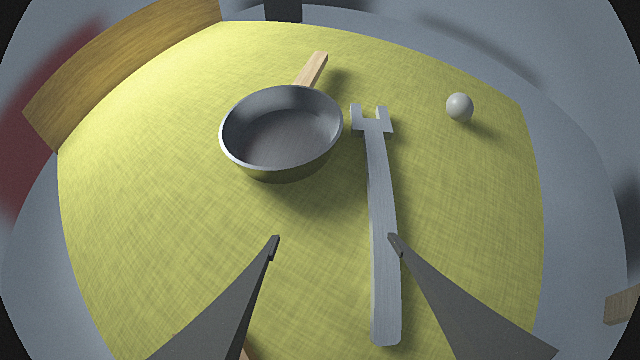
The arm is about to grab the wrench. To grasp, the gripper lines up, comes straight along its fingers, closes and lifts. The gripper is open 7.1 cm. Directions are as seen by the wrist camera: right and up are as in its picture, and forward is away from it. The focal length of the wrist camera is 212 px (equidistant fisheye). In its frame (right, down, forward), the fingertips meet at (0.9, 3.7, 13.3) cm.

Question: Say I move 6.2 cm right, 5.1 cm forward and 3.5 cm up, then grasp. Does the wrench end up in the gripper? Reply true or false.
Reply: true
